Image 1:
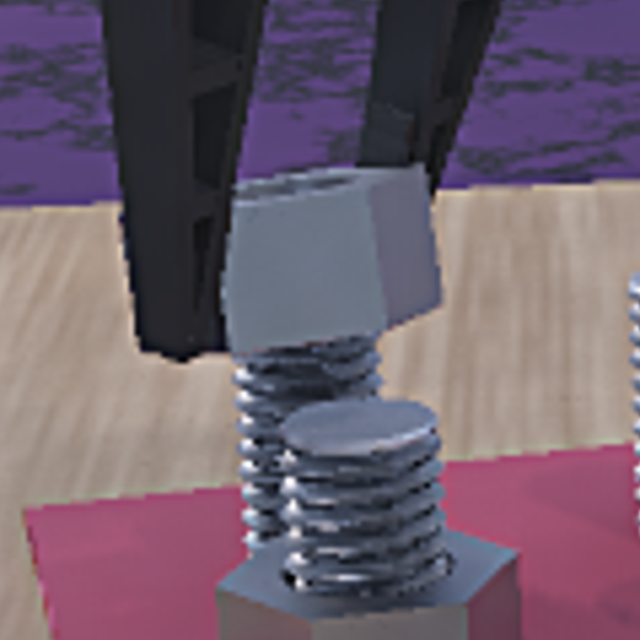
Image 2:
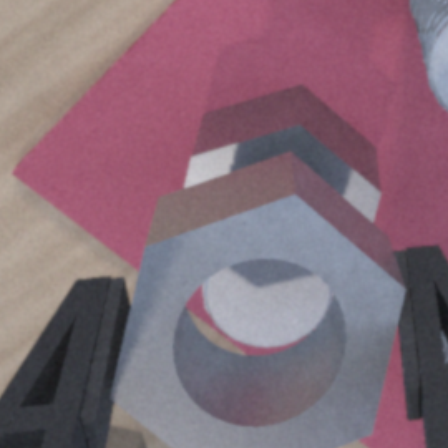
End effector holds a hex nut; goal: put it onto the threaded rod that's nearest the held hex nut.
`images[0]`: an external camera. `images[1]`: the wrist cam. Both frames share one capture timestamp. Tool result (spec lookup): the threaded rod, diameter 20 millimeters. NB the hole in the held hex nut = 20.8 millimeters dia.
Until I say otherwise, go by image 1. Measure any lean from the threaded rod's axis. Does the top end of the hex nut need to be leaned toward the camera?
Yes
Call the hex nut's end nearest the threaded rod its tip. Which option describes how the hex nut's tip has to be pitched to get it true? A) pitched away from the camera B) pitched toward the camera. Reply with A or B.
A
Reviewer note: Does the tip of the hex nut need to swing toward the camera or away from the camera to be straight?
The tip needs to swing 9° away from the camera.
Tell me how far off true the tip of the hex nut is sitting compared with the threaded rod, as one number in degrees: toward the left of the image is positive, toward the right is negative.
-5°
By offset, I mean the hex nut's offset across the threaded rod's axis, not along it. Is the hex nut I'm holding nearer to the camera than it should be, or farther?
It's farther than it should be.
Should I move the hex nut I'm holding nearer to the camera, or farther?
I should move it nearer.
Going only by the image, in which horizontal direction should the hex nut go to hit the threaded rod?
Rightward
